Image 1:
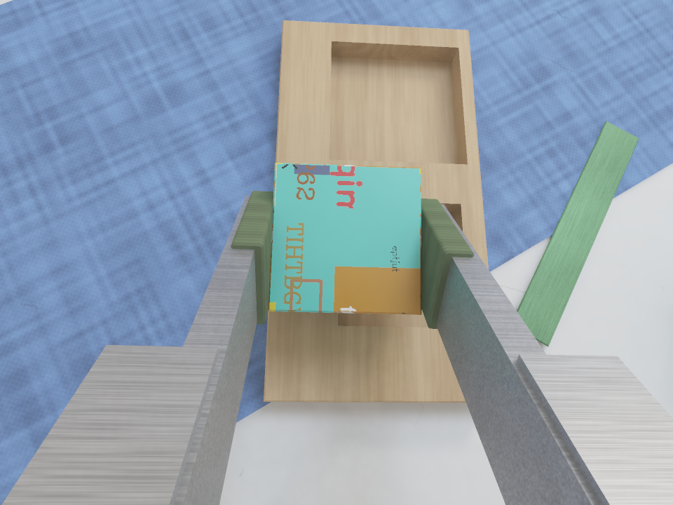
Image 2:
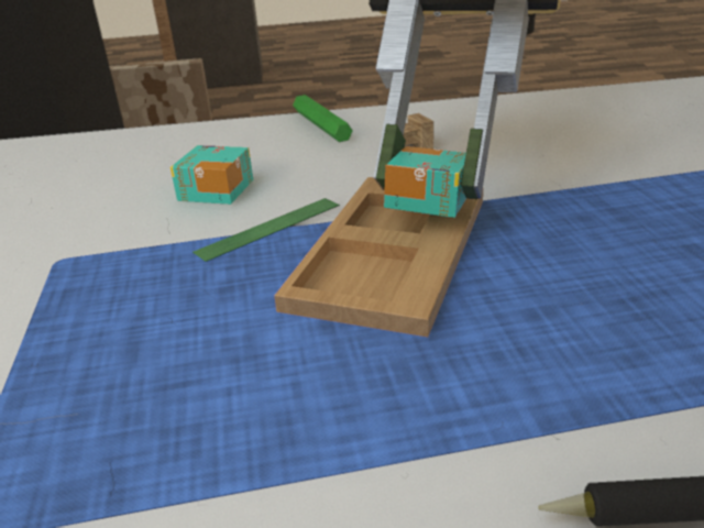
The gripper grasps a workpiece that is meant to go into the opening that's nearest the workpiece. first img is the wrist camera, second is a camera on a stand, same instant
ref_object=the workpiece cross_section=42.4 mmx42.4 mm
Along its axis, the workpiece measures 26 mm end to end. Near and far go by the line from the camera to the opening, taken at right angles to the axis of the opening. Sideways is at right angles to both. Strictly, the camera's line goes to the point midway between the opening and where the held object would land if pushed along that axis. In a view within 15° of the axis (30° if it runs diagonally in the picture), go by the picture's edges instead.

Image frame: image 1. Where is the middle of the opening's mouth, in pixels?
(402, 262)

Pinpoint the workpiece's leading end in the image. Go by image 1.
(343, 250)

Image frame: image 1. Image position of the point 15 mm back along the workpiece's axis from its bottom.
(344, 243)

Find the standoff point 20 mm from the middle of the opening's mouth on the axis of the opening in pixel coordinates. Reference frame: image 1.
(415, 248)

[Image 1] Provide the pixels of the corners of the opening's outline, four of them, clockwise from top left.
(339, 200), (460, 203), (469, 327), (337, 325)

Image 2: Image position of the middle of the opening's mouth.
(392, 211)

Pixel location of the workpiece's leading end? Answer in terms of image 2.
(427, 201)

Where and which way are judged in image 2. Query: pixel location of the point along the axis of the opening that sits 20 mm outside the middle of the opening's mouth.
(391, 182)

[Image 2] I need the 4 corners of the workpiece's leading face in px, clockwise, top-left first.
(404, 186), (468, 194), (454, 217), (384, 207)

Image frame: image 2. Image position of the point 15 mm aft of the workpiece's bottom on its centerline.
(429, 177)

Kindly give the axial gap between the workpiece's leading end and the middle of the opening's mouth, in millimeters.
10

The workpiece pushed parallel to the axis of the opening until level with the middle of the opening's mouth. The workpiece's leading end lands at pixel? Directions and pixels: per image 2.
(427, 216)

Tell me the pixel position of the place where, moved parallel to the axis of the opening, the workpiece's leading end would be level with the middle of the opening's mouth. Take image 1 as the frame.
(340, 257)

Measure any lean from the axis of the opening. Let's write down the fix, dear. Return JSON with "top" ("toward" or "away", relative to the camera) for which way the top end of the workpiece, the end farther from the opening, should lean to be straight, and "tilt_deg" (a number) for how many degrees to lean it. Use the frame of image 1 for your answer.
{"top": "away", "tilt_deg": 6}

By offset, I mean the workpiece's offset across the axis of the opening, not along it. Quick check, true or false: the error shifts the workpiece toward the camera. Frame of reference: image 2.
True

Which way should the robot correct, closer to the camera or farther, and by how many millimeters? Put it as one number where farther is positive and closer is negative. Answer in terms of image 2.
+7 mm

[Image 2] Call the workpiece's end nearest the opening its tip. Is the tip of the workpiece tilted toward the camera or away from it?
toward
